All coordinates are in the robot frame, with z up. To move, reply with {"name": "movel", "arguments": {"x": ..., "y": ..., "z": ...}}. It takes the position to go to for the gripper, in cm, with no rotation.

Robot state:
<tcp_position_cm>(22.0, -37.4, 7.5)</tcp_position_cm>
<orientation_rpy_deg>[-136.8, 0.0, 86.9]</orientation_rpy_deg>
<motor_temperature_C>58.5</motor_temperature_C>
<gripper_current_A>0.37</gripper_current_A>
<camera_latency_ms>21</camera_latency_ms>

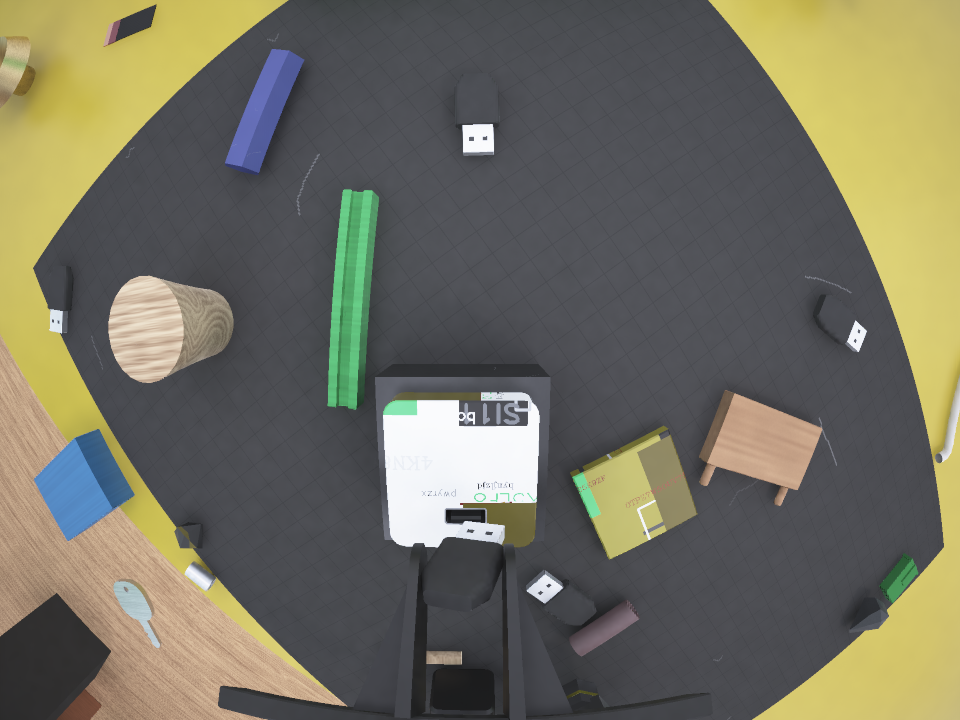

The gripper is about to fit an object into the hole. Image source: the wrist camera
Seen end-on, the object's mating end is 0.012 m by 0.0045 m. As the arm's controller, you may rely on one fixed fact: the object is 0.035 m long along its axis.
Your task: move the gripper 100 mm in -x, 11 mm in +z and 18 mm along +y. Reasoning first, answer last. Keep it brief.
Now at (22.0, -37.4, 7.5)
Move by (-10.0, 1.8, 1.1)
x: 22.0 - 10.0 = 12.0
y: -37.4 + 1.8 = -35.6
z: 7.5 + 1.1 = 8.6
Answer: {"name": "movel", "arguments": {"x": 12.0, "y": -35.6, "z": 8.6}}
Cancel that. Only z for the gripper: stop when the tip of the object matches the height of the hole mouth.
{"name": "movel", "arguments": {"x": 22.0, "y": -37.4, "z": 6.2}}
